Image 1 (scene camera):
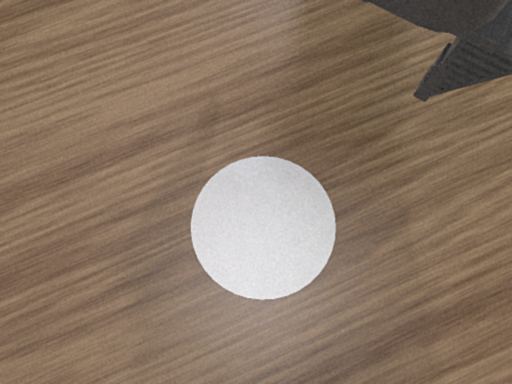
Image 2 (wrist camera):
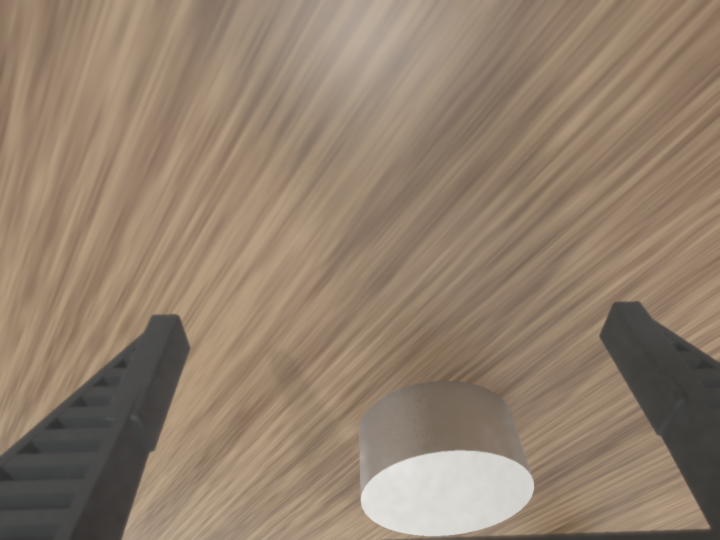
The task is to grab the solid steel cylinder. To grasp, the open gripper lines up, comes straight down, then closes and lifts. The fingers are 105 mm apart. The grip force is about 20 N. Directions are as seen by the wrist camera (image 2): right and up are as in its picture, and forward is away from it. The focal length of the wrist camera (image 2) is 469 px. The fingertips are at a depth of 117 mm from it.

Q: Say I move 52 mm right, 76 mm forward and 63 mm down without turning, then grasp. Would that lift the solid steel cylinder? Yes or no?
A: No

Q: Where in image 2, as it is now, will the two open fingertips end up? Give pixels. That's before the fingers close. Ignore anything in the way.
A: (381, 460) and (634, 452)

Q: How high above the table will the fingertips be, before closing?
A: 13 mm

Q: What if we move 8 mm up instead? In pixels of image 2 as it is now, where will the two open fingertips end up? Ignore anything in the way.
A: (185, 297) and (604, 286)

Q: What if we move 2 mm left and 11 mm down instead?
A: (179, 377) and (598, 364)

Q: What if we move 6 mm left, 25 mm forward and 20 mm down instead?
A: (197, 385) and (544, 375)

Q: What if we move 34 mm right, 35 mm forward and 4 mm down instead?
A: (329, 330) and (651, 320)

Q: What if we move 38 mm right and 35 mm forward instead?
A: (341, 317) and (663, 308)

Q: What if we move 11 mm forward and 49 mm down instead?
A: (200, 505) and (583, 492)

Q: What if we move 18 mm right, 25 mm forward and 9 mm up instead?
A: (274, 292) and (618, 282)

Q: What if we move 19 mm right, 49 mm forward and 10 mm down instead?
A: (292, 340) and (586, 332)
